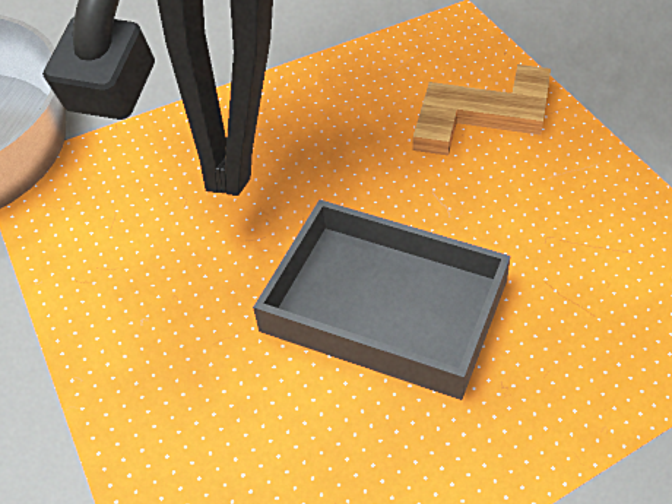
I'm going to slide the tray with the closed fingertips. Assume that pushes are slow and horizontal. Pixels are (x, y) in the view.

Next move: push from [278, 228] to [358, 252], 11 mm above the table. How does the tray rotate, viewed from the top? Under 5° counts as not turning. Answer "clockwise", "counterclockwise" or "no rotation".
clockwise
